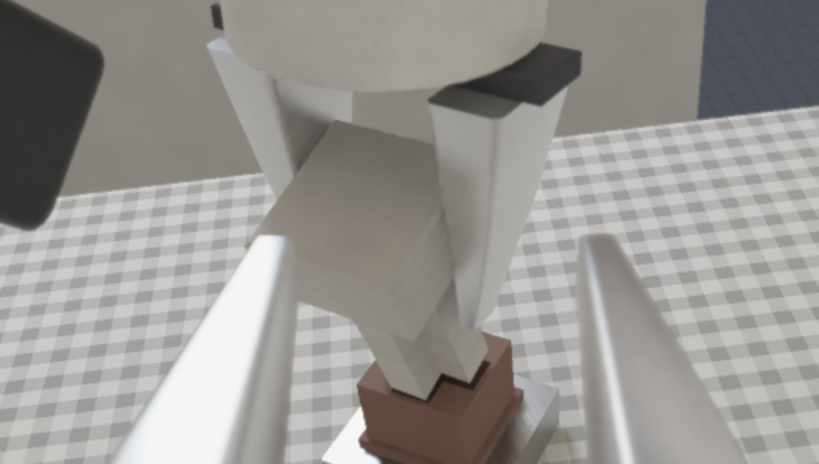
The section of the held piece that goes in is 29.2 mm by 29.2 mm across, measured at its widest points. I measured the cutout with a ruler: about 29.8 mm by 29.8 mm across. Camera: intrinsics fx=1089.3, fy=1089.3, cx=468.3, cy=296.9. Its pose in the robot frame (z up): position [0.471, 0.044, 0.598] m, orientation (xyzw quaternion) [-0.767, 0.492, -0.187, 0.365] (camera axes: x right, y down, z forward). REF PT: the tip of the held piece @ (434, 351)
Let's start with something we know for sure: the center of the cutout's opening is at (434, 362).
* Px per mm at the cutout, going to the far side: 2.5
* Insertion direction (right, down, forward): [0.07, 0.75, 0.66]
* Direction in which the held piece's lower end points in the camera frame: [0.23, 0.56, 0.80]
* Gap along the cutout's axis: 6.0 mm
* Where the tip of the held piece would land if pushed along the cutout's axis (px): (436, 366)
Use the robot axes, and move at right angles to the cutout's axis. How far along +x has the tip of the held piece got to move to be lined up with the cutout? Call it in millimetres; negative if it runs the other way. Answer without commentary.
+1.4
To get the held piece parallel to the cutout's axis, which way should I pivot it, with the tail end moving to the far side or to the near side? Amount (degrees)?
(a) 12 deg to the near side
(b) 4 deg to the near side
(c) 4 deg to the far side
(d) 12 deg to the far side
d
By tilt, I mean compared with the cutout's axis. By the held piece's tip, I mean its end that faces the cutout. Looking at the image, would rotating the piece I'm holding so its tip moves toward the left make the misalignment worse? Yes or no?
No
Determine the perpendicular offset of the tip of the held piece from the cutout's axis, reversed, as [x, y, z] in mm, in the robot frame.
[1.4, 1.2, 0.0]
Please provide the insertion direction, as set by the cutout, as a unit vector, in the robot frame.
[0.00, 0.00, -1.00]
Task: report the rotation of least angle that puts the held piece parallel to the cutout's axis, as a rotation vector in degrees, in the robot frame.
[2, 16, 0]
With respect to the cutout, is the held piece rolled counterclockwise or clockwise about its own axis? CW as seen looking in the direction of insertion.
Clockwise
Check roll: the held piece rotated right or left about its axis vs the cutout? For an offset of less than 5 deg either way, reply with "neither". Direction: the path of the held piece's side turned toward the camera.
neither
